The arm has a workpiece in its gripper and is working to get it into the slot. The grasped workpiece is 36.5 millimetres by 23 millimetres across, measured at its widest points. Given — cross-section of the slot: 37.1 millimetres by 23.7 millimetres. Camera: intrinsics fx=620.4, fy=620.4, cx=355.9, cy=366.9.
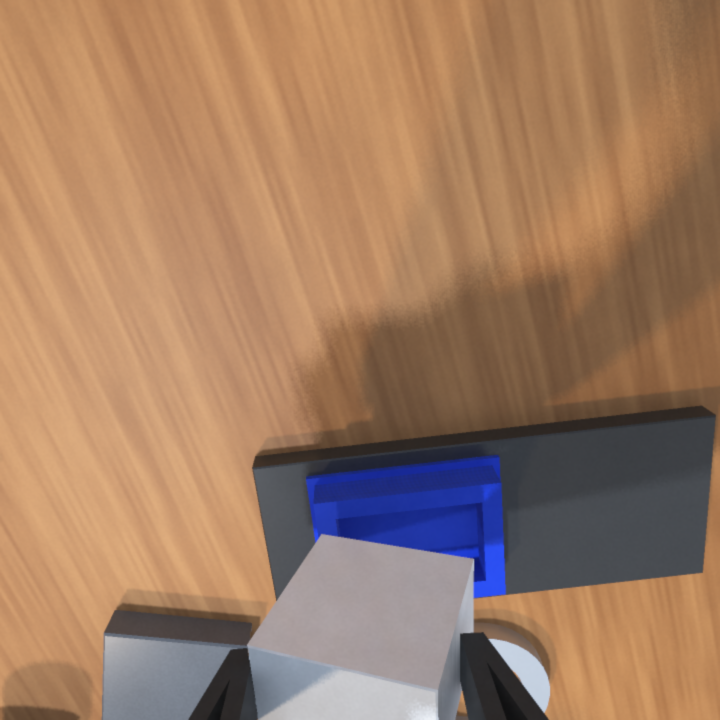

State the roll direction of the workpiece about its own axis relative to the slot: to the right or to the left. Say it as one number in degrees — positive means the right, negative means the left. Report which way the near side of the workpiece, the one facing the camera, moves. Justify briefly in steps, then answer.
Across its leading end, its midline runs from (325, 573) to (473, 600)
Matched to the slot, that would run from (325, 576) to (473, 596)
So it's rolled about 3° to the right
=> +3
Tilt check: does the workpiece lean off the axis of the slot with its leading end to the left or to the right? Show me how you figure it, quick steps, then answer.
Leading end at (396, 586)
30 mm back along its center line: (354, 685)
If it were straight, that would be at (411, 688)
The difference has a component of 56.5 px to the left
At about 5.17 px/mm, that's 56.5 / 5.17 = 10.9 mm
Its rear end leans asin(10.9 / 30) = 21° that way, so its leading end points to the right
=> Right
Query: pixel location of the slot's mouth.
(412, 550)
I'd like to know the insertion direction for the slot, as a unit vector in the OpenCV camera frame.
[-0.03, -0.32, 0.95]
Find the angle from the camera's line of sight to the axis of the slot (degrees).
36°
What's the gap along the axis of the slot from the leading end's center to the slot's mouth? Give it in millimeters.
13.2 mm
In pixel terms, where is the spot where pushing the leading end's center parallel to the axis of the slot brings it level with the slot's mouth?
(391, 552)
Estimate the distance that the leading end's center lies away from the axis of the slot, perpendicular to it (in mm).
5.4 mm
